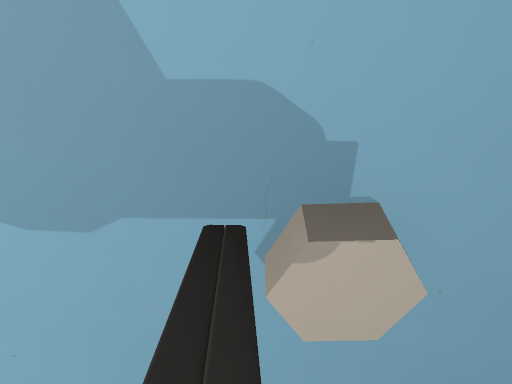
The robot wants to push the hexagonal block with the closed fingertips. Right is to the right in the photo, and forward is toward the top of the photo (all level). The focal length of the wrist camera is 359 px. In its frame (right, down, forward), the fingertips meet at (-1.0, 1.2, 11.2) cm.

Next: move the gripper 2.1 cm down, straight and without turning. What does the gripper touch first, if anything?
The table

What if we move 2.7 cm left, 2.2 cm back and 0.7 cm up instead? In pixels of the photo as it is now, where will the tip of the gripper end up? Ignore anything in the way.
(142, 298)

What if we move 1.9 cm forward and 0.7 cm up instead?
(219, 188)

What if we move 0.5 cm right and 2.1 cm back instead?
(241, 281)

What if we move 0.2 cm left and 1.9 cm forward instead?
(213, 178)
